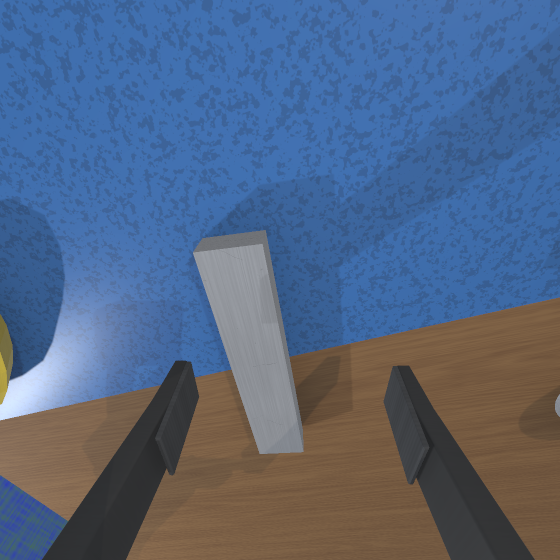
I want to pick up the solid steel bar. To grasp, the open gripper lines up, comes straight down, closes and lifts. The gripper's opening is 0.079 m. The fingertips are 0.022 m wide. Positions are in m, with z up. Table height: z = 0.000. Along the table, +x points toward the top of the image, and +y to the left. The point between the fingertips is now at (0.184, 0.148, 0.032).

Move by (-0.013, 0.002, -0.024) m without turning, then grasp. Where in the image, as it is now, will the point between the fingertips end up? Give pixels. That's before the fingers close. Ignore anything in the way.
(286, 360)

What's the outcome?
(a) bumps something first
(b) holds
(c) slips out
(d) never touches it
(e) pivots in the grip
b
